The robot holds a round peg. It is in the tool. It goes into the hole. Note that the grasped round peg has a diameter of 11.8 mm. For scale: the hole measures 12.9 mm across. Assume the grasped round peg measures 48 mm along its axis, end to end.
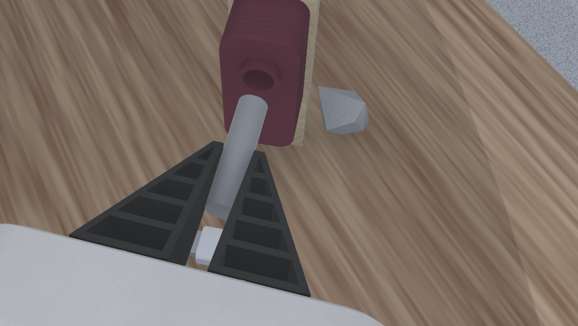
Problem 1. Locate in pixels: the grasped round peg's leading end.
(253, 104)
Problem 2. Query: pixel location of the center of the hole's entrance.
(258, 80)
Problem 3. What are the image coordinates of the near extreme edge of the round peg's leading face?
(255, 95)
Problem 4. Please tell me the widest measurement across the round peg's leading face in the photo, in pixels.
30
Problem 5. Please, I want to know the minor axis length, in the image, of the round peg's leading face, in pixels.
17
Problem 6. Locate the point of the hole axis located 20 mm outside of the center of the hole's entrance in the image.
(247, 119)
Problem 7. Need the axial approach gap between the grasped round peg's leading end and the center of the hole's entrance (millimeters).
13
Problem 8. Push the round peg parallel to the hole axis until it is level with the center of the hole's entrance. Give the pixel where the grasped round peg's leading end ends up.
(259, 79)
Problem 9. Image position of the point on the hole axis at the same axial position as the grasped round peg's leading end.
(251, 104)
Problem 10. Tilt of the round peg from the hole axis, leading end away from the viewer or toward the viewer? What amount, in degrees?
3° toward
